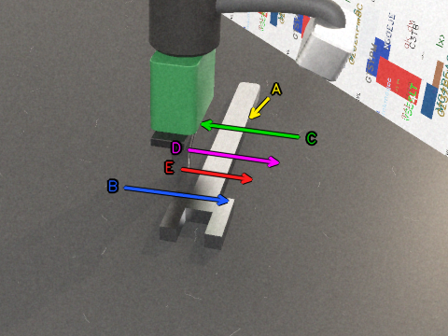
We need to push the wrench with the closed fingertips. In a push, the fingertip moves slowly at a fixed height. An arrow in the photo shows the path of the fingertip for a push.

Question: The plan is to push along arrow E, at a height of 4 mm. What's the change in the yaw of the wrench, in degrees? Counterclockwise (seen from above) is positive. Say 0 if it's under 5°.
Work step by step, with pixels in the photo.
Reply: The push goes from (182, 169) to (250, 179).
In the photo, it goes mostly right.
The center of mass is at (222, 158).
The push's line passes below the center of mass.
Pushing right, below the center of mass, turns it counterclockwise.
Answer: 18
